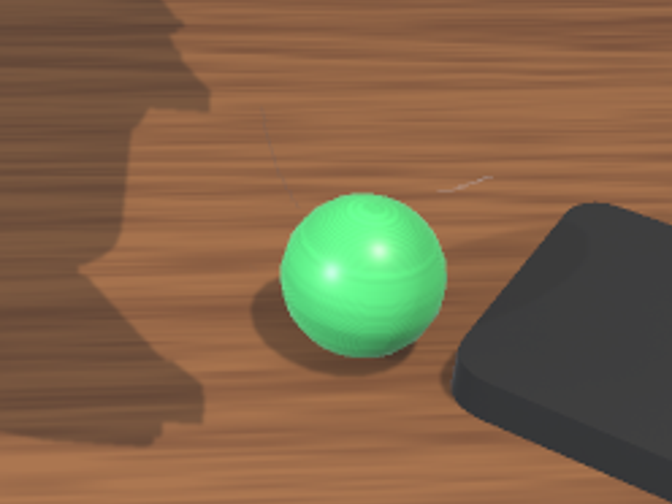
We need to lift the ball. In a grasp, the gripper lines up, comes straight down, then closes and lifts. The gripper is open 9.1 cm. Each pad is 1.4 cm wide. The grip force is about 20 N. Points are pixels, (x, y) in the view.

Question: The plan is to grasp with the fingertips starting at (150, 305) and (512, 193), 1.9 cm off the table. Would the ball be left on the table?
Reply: No.
